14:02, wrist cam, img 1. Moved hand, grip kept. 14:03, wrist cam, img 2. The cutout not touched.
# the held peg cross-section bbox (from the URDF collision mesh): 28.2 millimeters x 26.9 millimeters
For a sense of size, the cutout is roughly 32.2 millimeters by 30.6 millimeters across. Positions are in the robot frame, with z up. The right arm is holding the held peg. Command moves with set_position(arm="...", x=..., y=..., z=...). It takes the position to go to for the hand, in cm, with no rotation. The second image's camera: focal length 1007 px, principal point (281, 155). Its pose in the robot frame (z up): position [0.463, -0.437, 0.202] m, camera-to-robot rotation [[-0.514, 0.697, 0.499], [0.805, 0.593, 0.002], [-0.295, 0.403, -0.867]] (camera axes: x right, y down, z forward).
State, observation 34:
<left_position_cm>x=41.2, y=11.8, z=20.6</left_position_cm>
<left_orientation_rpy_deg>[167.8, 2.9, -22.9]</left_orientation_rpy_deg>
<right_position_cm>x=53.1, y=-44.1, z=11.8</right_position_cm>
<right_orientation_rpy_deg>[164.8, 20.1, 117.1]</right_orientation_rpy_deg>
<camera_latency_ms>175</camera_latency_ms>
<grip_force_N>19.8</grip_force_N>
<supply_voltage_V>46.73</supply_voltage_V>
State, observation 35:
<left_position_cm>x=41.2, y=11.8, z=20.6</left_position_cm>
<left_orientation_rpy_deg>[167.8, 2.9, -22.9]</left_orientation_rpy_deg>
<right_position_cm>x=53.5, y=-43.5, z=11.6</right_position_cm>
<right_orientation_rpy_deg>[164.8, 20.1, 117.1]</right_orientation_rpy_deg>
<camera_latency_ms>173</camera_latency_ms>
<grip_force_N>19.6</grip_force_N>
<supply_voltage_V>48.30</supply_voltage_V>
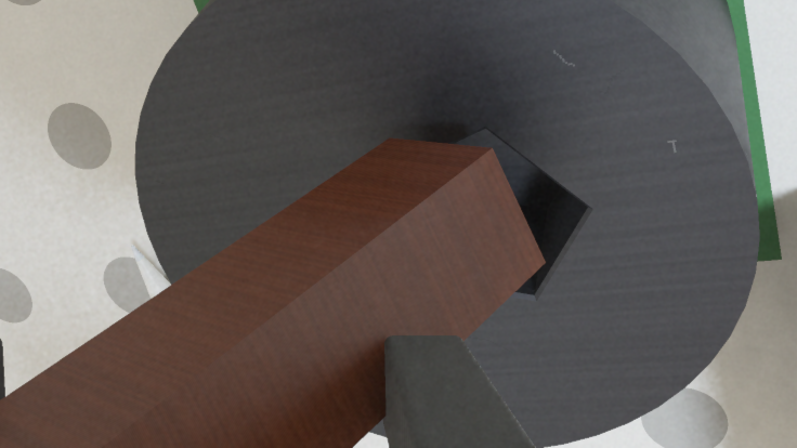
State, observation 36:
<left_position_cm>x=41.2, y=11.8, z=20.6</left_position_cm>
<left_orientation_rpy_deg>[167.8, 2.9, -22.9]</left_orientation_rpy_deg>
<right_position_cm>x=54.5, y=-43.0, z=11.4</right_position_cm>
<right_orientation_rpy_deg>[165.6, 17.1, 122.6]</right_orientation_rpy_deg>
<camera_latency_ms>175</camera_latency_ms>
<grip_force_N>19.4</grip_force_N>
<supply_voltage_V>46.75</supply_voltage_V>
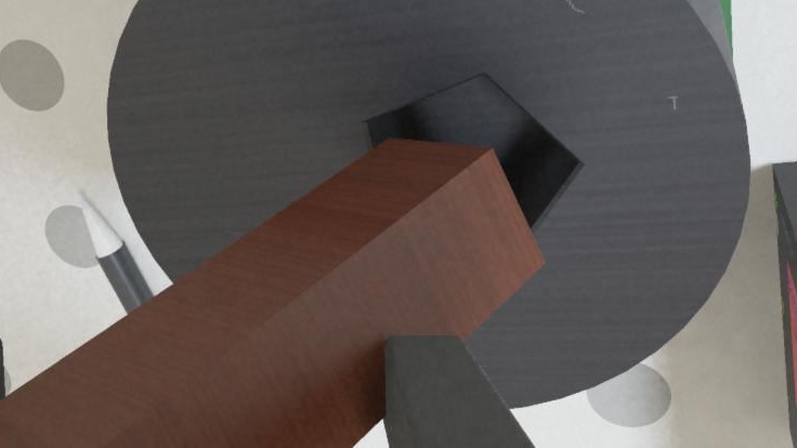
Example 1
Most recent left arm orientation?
[167.8, 2.9, -22.9]
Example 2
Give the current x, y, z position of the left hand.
x=41.2, y=11.8, z=20.6
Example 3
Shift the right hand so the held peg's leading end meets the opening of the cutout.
set_position(arm="right", x=54.4, y=-43.1, z=10.2)
